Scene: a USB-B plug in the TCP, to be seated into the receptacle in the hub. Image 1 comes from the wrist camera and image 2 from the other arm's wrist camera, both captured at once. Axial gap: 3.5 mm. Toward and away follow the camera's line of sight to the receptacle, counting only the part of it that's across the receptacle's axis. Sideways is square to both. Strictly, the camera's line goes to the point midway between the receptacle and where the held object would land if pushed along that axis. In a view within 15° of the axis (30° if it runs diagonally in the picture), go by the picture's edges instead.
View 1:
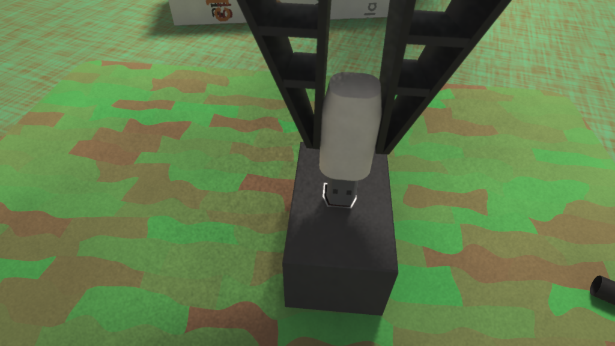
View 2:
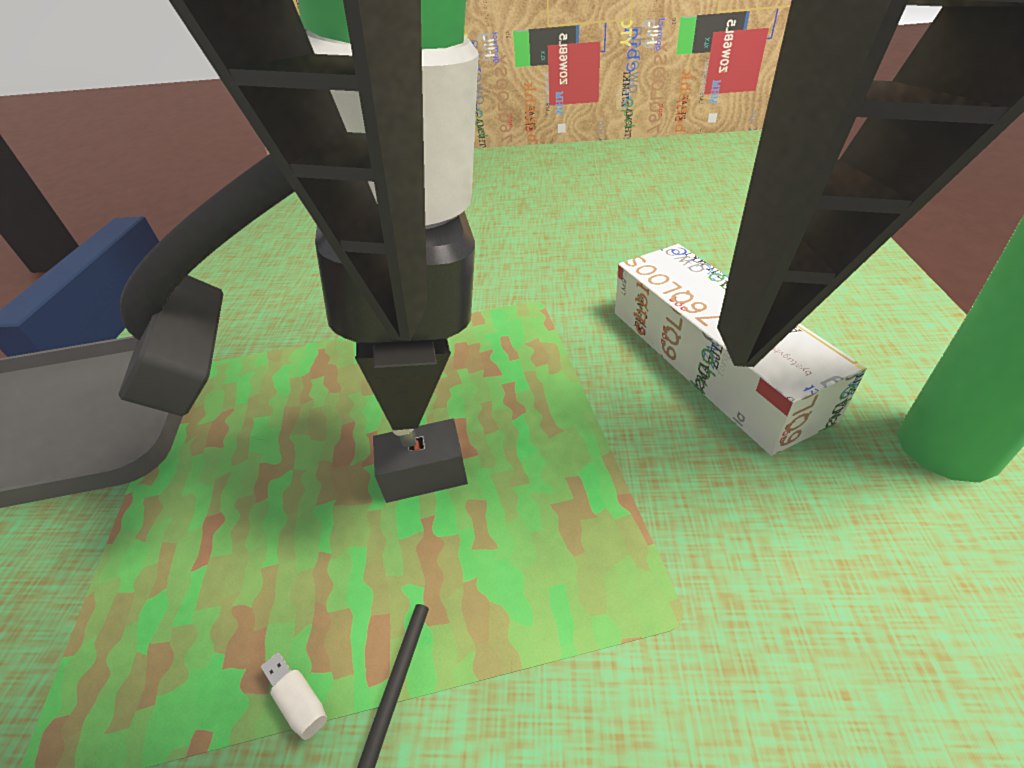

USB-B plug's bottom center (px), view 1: (340, 195)
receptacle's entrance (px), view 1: (339, 195)
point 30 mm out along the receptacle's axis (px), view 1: (349, 109)
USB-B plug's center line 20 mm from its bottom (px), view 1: (347, 141)
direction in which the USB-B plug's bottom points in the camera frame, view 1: [-0.01, 0.67, 0.74]
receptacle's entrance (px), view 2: (416, 444)
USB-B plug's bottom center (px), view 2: (409, 441)
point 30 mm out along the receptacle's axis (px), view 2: (404, 405)
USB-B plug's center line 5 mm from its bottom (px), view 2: (407, 435)
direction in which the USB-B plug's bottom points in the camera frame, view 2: [0.11, 0.72, 0.69]
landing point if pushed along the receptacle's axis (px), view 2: (410, 445)
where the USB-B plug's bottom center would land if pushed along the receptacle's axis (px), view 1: (339, 203)

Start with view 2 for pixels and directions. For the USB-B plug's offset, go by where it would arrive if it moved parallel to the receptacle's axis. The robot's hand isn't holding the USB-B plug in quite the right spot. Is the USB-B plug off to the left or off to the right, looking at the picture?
It's off to the left.

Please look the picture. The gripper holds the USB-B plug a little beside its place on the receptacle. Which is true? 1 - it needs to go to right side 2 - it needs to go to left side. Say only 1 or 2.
1

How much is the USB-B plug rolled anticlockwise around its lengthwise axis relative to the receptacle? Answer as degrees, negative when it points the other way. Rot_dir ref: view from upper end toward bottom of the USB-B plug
-0.6
